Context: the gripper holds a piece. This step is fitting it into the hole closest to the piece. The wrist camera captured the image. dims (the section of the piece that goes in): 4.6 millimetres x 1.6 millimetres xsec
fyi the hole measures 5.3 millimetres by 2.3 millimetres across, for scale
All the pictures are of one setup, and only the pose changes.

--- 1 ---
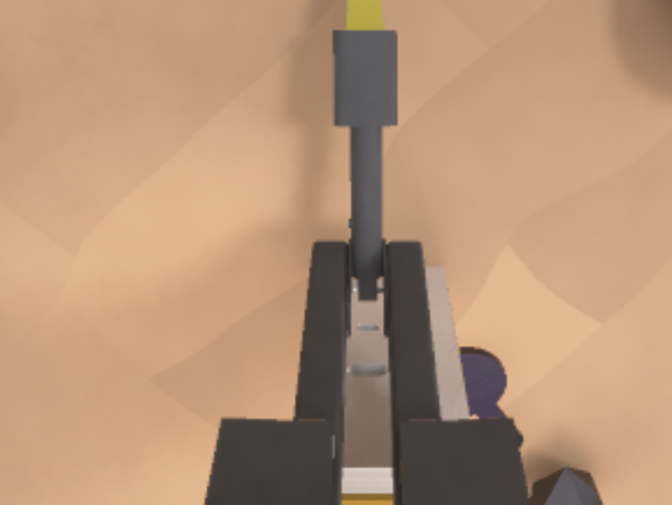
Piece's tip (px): (367, 300)
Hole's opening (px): (368, 327)
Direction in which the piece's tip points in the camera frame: [0.01, 0.99, 0.13]
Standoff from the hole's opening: 9.4 mm

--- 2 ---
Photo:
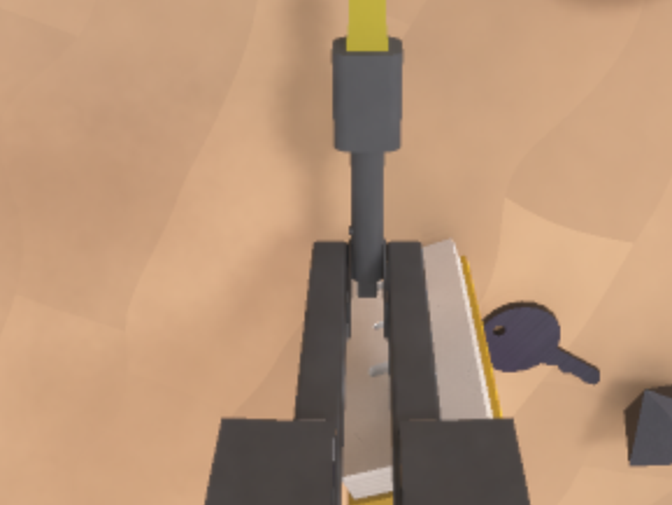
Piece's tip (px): (367, 296)
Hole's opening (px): (384, 323)
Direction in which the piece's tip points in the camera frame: [0.00, 0.90, 0.43]
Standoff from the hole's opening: 11.7 mm

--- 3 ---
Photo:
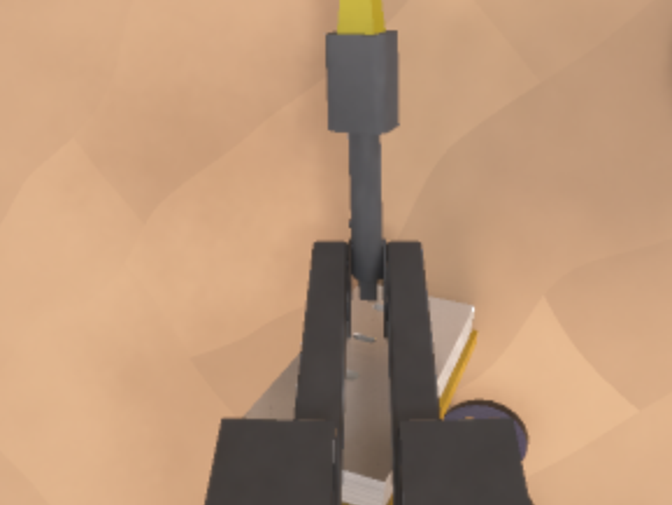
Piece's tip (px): (368, 299)
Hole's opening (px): (364, 338)
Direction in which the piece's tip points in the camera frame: [0.02, 0.97, 0.24]
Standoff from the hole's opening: 9.8 mm

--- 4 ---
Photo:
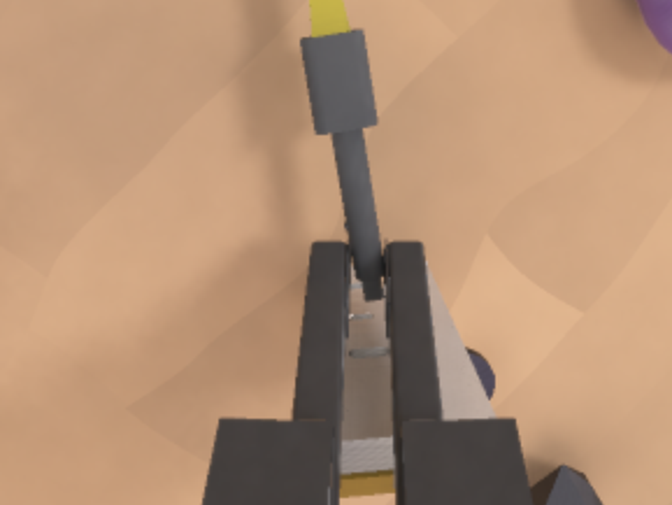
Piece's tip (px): (374, 299)
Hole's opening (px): (361, 316)
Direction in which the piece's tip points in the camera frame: [0.15, 0.97, 0.18]
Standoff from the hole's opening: 5.1 mm

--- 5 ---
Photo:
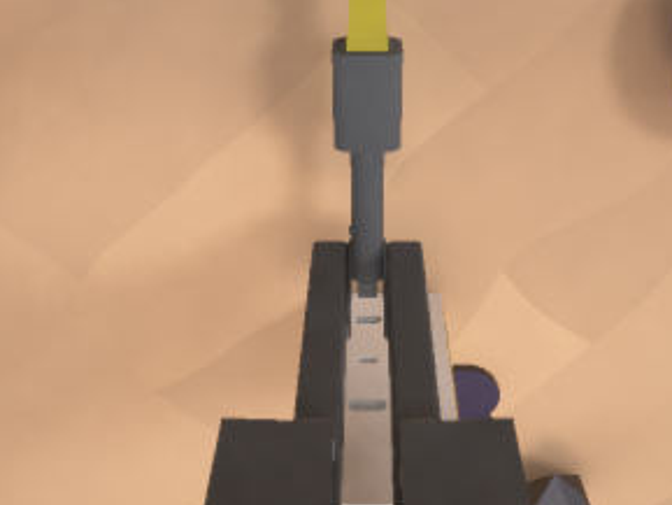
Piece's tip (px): (367, 296)
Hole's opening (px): (367, 359)
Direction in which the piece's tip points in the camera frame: [0.00, 0.90, 0.43]
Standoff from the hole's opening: 20.3 mm

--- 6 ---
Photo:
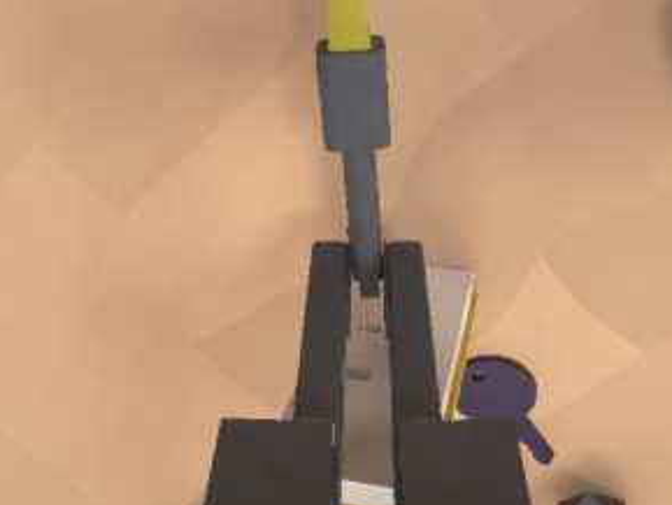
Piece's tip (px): (370, 296)
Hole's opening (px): (370, 328)
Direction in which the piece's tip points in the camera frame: [0.07, 0.91, 0.42]
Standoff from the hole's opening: 7.0 mm

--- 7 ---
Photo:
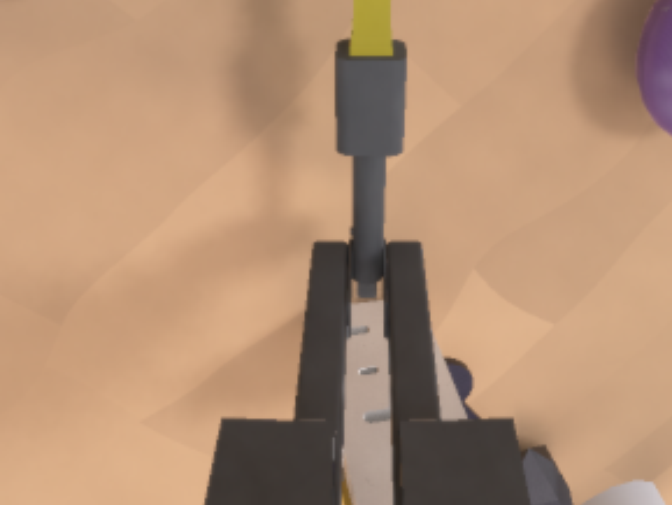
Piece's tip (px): (366, 295)
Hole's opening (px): (368, 370)
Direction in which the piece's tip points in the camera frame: [-0.01, 0.88, 0.47]
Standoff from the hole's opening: 28.0 mm

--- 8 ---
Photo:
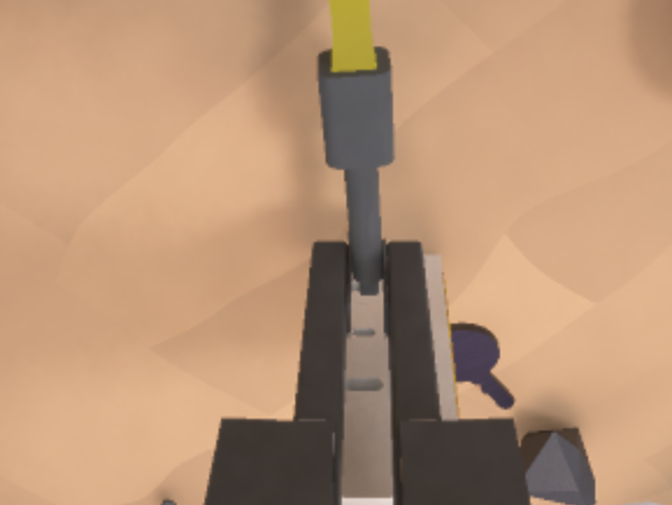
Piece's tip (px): (369, 293)
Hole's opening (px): (363, 332)
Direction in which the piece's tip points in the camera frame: [0.05, 0.83, 0.55]
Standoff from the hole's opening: 9.7 mm
